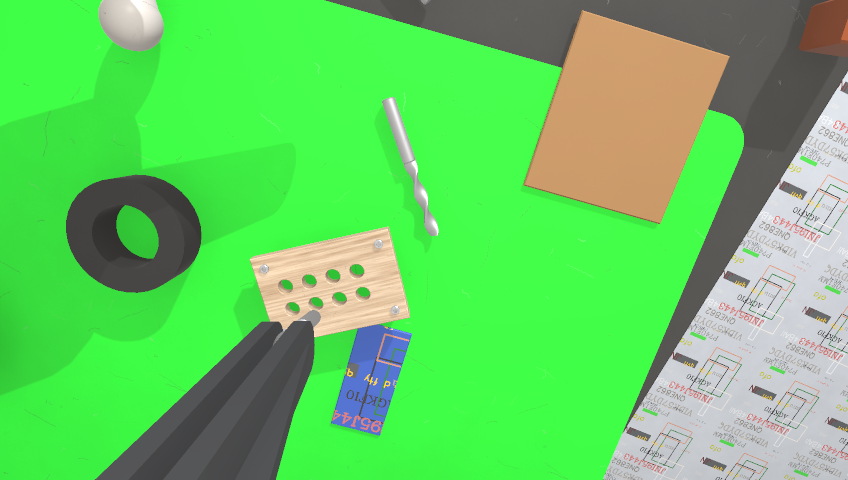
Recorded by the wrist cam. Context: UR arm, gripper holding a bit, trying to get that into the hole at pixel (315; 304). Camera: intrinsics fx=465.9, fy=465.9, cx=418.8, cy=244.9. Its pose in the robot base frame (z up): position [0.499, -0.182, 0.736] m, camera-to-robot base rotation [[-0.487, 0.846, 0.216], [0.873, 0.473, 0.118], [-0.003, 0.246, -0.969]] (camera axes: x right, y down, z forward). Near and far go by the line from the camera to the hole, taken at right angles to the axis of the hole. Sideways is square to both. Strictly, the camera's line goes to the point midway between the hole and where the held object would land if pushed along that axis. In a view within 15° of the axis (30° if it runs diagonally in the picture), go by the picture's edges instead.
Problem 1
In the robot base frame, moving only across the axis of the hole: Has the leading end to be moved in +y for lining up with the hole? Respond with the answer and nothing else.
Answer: No
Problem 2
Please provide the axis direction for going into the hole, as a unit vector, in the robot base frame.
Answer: [0.00, 0.00, -1.00]
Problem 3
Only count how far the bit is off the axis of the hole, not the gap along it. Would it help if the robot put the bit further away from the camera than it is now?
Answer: Yes
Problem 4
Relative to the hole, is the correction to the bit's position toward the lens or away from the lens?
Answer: Away from the lens
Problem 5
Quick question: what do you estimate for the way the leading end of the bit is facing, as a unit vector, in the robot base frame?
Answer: [0.27, 0.06, -0.96]
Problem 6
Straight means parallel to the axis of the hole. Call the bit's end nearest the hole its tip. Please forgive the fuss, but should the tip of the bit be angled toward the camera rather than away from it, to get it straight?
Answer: Yes
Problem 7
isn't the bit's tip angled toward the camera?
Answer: no
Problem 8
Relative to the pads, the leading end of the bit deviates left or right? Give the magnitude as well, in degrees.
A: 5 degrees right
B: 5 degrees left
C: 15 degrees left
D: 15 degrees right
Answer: B
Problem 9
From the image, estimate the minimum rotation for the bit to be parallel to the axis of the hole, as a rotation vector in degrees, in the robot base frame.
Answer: [-4, 16, 0]
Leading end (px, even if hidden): (313, 317)
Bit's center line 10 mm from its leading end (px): (309, 320)
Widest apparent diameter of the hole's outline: 15 px
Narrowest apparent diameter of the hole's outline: 13 px
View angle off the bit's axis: 11 degrees
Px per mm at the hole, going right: 2.2
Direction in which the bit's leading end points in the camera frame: [-0.08, 0.02, 1.00]
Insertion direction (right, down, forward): [0.00, -0.25, 0.97]
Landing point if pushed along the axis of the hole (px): (323, 299)
